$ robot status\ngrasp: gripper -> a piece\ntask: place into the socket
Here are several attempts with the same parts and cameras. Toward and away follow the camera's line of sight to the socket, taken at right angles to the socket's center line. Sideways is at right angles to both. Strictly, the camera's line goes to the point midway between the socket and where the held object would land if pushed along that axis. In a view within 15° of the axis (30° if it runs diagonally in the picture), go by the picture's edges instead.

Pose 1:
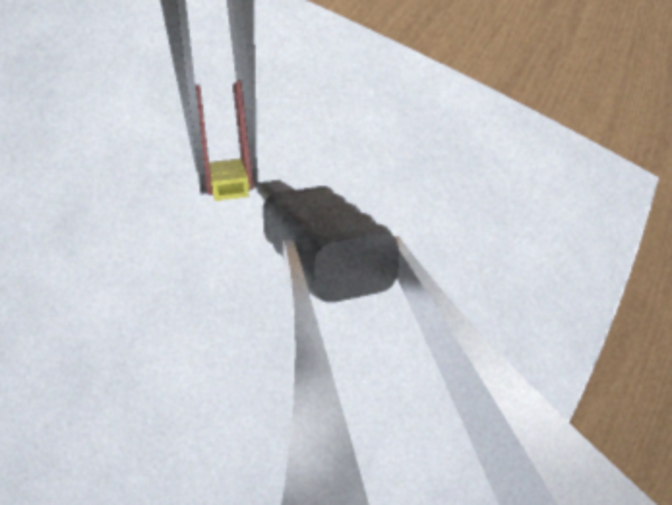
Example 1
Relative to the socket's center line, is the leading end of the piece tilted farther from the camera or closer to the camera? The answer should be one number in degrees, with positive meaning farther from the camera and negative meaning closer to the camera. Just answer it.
2
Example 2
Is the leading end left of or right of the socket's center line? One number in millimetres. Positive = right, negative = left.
12.5
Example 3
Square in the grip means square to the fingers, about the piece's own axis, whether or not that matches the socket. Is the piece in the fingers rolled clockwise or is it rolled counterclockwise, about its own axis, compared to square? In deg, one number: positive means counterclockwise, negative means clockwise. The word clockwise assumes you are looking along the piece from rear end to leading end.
4
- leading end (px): (268, 185)
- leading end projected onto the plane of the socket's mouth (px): (267, 184)

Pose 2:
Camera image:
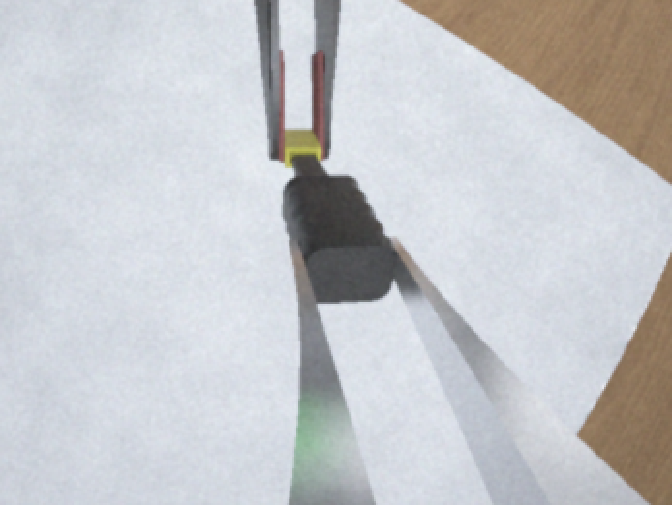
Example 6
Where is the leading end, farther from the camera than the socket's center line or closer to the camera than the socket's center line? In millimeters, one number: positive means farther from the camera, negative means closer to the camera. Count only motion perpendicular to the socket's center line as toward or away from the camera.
0.0
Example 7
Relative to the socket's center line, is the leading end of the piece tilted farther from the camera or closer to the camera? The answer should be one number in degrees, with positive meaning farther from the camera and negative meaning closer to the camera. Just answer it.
0
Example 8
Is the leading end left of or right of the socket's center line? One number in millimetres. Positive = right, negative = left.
0.0
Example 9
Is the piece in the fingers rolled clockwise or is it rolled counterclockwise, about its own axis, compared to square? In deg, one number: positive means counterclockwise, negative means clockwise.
0
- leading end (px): (303, 159)
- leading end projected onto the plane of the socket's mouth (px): (303, 158)
